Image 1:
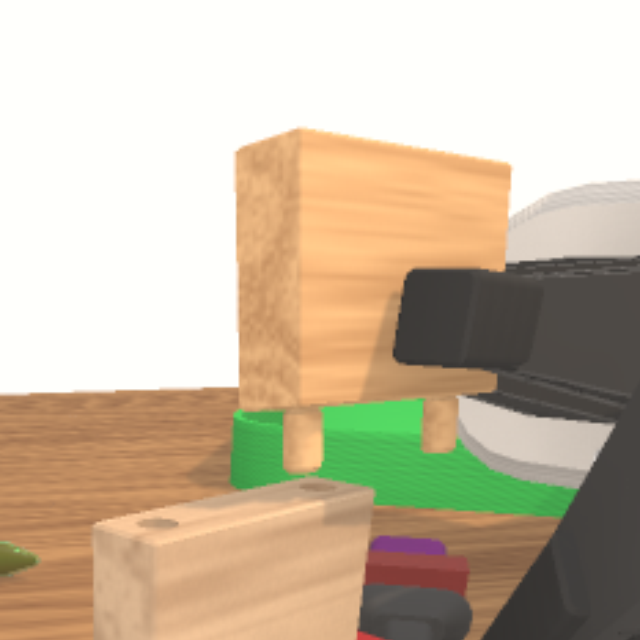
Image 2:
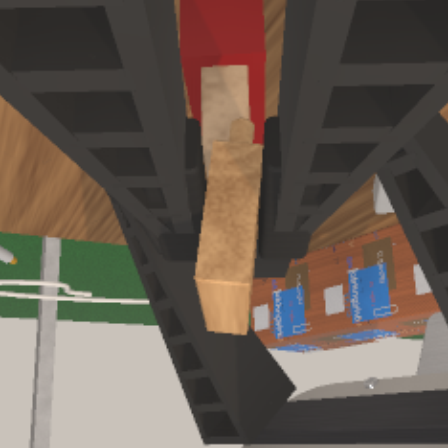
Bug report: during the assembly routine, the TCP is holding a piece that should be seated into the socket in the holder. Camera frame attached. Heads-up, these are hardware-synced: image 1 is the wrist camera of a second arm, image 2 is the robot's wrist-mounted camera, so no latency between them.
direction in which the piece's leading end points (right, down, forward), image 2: [0.11, -0.94, 0.32]
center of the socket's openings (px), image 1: x=243, y=504
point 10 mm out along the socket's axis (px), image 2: x=232, y=226
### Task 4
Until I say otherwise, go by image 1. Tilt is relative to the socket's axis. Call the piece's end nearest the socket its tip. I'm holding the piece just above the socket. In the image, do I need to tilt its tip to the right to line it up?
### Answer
No
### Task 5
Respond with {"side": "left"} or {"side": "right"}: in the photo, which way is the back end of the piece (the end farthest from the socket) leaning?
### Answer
{"side": "left"}
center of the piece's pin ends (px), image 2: x=242, y=157
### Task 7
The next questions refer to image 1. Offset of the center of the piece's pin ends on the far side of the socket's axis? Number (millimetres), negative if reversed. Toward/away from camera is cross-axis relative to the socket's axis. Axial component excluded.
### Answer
13.8
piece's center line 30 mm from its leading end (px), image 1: x=382, y=180
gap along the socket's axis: 2.7 mm
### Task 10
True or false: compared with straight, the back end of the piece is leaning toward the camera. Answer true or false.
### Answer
false
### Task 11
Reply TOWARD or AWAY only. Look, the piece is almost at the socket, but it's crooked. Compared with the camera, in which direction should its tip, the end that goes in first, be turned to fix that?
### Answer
AWAY
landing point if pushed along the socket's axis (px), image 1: x=372, y=484
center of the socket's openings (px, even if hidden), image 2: x=230, y=186
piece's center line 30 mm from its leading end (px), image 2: x=226, y=299
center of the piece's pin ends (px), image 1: x=374, y=461
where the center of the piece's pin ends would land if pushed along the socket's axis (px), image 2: x=242, y=146
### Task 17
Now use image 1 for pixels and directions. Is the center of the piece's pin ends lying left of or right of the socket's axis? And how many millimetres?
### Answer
right, 14.7 mm
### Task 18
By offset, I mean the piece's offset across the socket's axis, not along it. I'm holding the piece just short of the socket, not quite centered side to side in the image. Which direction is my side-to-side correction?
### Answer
Leftward.
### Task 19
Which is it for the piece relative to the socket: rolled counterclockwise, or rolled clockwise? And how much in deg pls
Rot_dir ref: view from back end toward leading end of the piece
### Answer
clockwise, 1.7 degrees
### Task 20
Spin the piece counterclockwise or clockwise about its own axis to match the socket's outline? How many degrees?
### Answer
counterclockwise, 1.7 degrees
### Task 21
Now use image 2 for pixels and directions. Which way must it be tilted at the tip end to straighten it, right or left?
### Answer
left
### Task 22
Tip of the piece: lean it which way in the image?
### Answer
Left
